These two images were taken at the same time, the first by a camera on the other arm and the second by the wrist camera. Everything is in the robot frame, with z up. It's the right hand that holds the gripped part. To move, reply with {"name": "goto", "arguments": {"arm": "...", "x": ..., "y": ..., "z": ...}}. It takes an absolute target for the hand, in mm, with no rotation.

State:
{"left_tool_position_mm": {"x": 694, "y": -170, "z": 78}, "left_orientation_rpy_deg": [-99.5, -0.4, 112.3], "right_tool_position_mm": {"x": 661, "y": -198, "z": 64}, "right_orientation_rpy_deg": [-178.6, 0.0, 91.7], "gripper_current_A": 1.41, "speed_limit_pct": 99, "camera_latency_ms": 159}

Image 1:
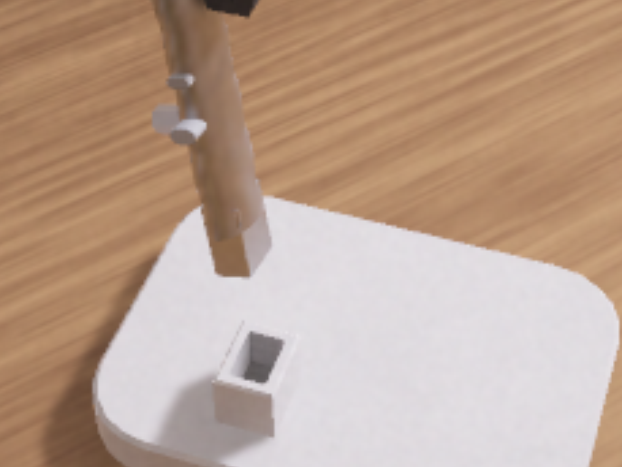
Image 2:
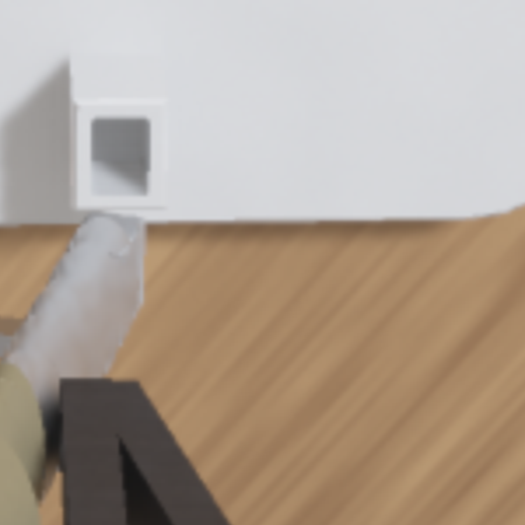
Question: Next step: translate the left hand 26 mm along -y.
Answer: {"name": "goto", "arguments": {"arm": "left", "x": 694, "y": -196, "z": 78}}

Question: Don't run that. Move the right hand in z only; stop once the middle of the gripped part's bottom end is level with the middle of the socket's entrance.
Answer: {"name": "goto", "arguments": {"arm": "right", "x": 661, "y": -198, "z": 47}}
